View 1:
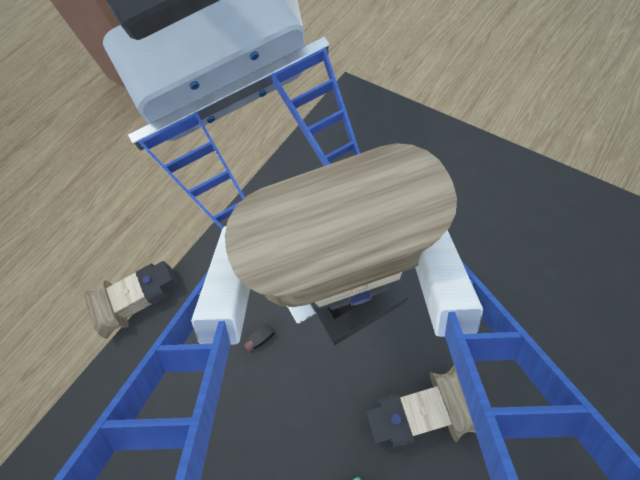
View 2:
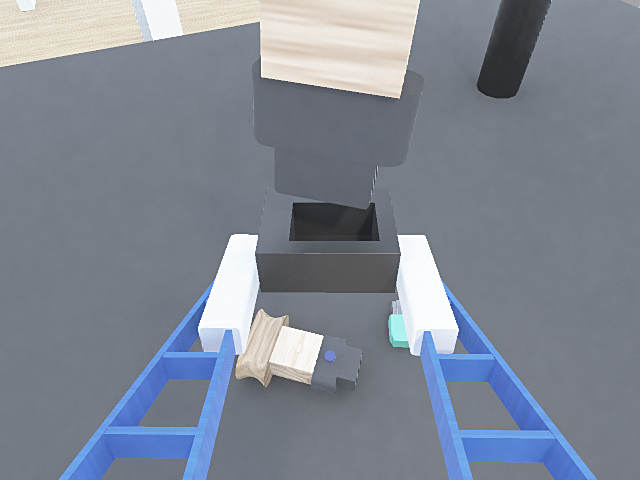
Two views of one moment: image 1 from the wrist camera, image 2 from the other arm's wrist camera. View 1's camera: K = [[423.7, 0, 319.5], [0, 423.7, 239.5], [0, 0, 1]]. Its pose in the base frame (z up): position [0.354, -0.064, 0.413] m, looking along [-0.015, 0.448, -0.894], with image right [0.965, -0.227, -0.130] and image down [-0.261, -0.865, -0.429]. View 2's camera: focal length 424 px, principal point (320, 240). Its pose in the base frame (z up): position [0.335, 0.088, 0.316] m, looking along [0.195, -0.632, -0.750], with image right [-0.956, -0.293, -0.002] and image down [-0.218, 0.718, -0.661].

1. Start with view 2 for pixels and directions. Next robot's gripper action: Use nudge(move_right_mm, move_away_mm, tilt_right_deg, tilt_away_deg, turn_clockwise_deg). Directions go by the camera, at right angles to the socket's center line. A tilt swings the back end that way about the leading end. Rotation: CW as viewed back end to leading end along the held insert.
nudge(1.9, -0.9, -5, -2, -12)

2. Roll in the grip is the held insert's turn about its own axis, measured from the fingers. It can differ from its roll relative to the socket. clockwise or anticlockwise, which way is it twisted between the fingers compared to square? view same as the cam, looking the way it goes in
anticlockwise

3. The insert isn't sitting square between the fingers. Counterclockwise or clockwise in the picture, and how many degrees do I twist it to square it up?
Clockwise, 16°
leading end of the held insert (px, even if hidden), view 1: (352, 281)
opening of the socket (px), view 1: (348, 288)
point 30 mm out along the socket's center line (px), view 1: (348, 270)
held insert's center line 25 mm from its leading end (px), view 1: (350, 269)
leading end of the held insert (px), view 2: (327, 184)
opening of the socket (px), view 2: (333, 220)
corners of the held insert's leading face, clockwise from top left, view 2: (294, 162), (374, 176), (365, 209), (277, 192)
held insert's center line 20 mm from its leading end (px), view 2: (334, 117)
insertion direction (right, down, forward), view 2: [0.01, 0.75, 0.67]
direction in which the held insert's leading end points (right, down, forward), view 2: [-0.07, 0.76, 0.64]
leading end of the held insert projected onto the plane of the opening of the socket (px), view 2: (327, 218)
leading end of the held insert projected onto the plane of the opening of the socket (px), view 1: (352, 287)
